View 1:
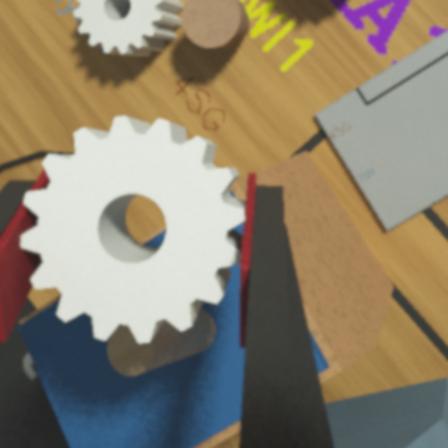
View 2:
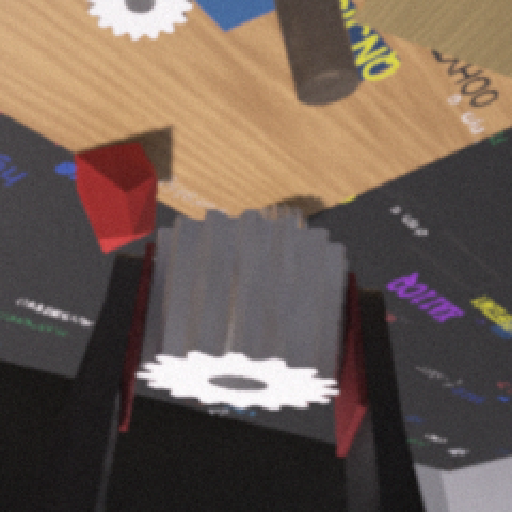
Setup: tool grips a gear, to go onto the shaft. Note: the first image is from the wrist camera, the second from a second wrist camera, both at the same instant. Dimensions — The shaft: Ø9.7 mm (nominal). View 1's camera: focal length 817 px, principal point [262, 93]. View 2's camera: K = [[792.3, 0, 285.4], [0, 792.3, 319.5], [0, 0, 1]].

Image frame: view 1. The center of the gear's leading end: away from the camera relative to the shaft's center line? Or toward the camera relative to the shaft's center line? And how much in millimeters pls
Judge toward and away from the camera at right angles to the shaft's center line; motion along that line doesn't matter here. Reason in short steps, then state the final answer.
View 1: leading end at [154, 217], shaft at [130, 349]
View 2: leading end at [252, 253], shaft at [328, 88]
Let g be the gap along the axis, d the offset away from view 1's camera, and s the offset downward in view 1
s ≈ -22.3 mm
In view 1 it looks -9.0 mm out along the axis: 0.48 g + 0.87 d + 0.13 s = -9.0
In view 2 it looks 22.4 mm out along the axis: 0.89 g + 0.08 d - 0.45 s = 22.4
Solving: g = 15.3 mm, d = -15.4 mm
=> Toward, 15.4 mm
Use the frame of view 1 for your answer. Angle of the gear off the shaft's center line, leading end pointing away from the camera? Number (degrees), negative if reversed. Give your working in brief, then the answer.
If it were straight, the gear would be seen about 26° from end-on
It's seen about 9° from end-on
Its back end leans 26 - 9 = 17° toward the camera, so its leading end points away from the camera
=> 17
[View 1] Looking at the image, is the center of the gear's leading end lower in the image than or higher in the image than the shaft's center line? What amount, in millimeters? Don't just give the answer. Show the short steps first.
Leading end at [154, 217], shaft at [130, 349]
Gap along the axis ≈ 15.3 mm
Pushed straight on, it lands at [190, 218]
Its miss has a component of 120.5 px up in the image
Scale that way ≈ 5.41 px/mm
Offset = 120.5 / 5.41 = 22.3 mm
=> Higher, 22.3 mm
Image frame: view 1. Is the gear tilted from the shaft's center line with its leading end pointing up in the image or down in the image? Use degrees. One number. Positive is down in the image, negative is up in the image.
-7
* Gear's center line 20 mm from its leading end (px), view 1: [135, 226]
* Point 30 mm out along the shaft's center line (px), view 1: [38, 376]
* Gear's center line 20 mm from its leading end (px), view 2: [240, 366]
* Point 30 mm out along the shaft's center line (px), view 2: [376, 281]
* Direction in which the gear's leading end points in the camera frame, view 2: [0.08, -0.94, 0.34]
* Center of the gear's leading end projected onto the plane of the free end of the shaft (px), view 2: [234, 170]
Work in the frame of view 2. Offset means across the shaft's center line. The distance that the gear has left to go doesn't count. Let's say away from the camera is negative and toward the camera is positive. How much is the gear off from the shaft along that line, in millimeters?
-20.7 mm
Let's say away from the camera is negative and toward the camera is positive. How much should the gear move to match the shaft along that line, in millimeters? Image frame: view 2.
+20.7 mm
